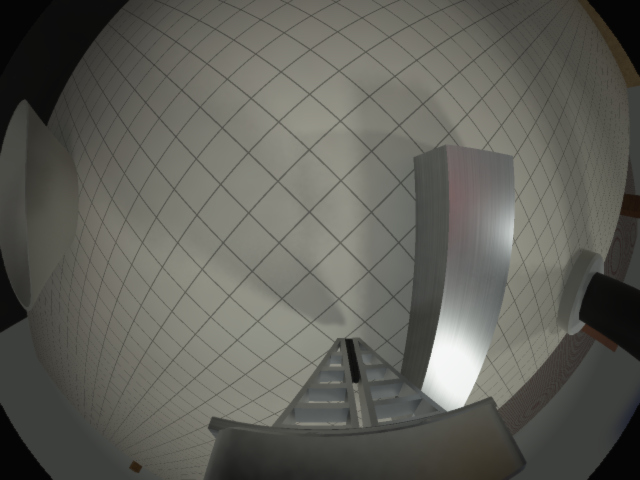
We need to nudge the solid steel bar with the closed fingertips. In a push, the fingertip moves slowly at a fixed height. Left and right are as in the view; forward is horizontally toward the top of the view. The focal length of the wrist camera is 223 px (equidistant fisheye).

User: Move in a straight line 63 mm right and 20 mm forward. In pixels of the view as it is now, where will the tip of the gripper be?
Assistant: [459, 299]

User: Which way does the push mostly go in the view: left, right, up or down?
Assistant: right

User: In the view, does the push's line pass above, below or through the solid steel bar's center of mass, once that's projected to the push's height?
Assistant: Above it

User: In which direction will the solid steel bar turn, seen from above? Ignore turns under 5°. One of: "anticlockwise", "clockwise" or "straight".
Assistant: clockwise
